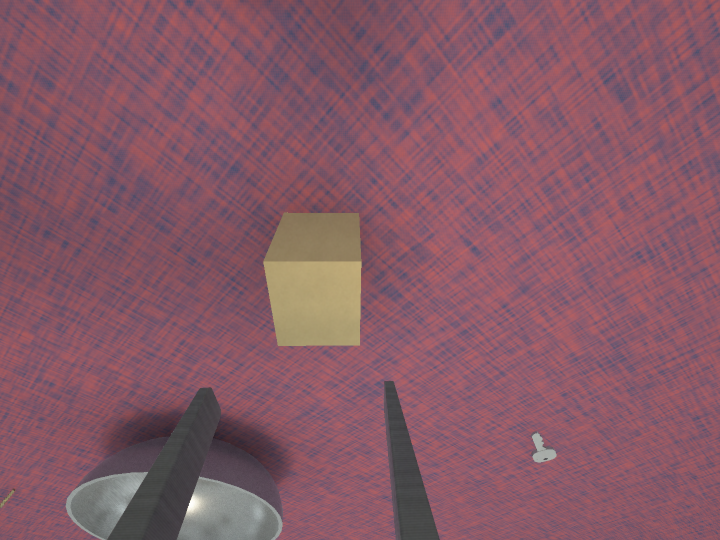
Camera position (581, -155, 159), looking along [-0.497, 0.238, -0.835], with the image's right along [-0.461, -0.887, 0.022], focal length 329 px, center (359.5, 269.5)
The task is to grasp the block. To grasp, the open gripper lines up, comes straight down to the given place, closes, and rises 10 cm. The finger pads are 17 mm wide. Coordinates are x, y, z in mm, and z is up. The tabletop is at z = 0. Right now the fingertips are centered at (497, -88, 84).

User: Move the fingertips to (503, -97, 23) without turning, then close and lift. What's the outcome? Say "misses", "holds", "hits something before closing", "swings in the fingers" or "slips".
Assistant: holds

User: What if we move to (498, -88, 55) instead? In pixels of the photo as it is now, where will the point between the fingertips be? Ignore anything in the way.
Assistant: (308, 337)

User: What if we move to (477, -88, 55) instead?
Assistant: (332, 365)

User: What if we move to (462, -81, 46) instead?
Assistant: (335, 373)

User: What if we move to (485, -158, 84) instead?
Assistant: (495, 354)

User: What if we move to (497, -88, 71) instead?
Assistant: (304, 366)

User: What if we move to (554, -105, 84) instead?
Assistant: (234, 262)

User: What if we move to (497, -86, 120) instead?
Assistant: (276, 510)

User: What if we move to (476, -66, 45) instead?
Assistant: (295, 365)
